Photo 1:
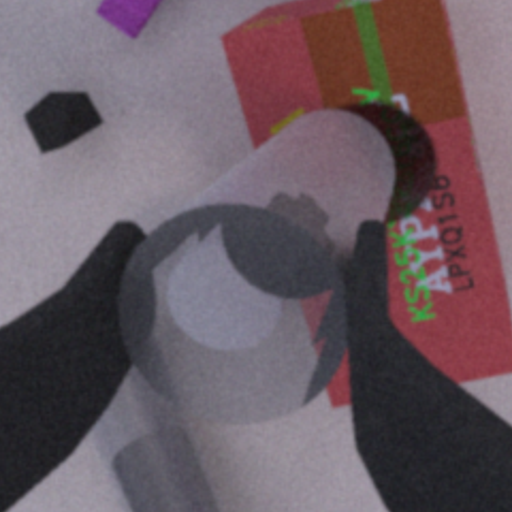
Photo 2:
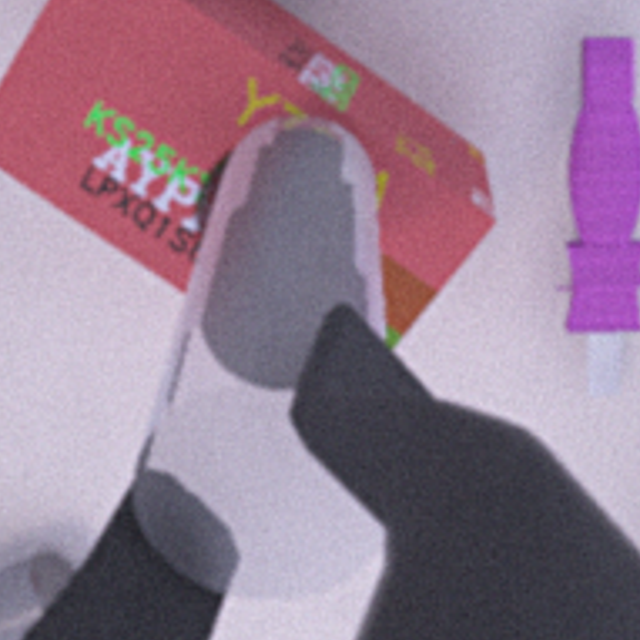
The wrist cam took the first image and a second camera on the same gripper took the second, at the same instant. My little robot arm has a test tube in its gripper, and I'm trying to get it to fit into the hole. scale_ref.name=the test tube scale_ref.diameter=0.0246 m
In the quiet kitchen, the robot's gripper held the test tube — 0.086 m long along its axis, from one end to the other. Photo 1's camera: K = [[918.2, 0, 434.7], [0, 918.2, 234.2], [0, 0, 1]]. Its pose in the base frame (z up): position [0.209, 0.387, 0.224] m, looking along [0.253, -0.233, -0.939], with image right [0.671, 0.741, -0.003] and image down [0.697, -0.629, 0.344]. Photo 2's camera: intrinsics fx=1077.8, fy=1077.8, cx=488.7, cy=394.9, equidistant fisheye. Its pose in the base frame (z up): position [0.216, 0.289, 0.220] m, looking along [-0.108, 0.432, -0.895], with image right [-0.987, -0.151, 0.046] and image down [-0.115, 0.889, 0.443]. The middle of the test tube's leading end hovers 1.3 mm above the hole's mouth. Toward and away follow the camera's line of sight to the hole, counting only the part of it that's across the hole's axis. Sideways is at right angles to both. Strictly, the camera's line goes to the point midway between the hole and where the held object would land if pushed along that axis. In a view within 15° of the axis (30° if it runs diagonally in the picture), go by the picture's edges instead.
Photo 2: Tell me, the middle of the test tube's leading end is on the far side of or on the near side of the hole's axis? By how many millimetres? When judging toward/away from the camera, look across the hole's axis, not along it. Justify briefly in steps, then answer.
Photo 2: tip at [299, 186], hole at [268, 217]
Photo 1: tip at [332, 171], hole at [372, 166]
Let g be the gap along the axis, d the offset away from photo 2's camera, and s the offset to the right in photo 2
s ≈ 2.4 mm
In photo 2 it looks -6.7 mm out along the axis: 0.32 g + 0.95 d - 0.02 s = -6.7
In photo 1 it looks 2.9 mm out along the axis: 0.28 g - 0.58 d - 0.76 s = 2.9
Solving: g = 1.4 mm, d = -7.5 mm
Final answer: 7.5 mm to the near side

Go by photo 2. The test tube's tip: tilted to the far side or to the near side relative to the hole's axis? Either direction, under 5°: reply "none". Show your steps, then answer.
If it were straight, the test tube would be seen about 17° from end-on
It's seen about 19° from end-on
Its back end leans 19 - 17 = 2° to the far side, so its tip points to the near side
Final answer: none

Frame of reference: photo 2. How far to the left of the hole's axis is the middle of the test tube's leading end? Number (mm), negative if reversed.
-2.4

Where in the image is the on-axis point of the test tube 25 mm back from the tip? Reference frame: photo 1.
[314, 197]

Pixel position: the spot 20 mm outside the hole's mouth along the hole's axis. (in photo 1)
[364, 197]

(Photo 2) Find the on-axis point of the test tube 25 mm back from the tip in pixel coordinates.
[292, 245]

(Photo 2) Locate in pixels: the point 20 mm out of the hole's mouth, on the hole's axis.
[249, 256]

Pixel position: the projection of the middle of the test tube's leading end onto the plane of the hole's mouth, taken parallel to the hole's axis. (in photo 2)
[300, 184]

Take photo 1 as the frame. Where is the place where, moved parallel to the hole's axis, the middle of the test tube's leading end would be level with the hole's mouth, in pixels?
[332, 169]
